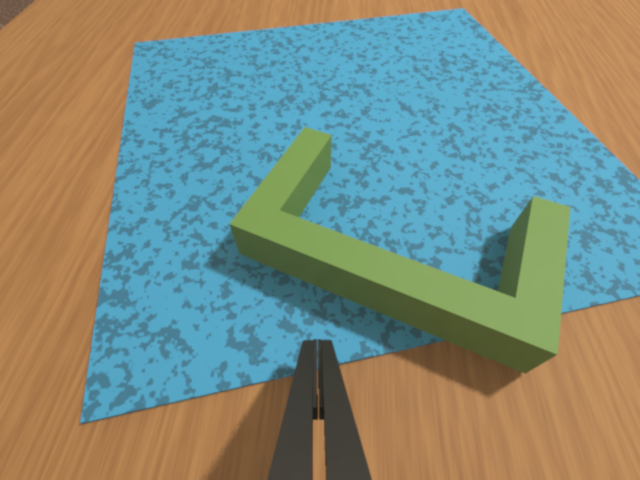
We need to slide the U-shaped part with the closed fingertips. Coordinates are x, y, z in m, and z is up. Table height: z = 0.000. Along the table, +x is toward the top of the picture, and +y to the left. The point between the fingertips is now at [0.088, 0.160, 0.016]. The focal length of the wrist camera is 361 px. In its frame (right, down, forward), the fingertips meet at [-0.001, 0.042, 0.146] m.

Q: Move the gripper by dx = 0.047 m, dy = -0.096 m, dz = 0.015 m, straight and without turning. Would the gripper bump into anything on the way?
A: Yes
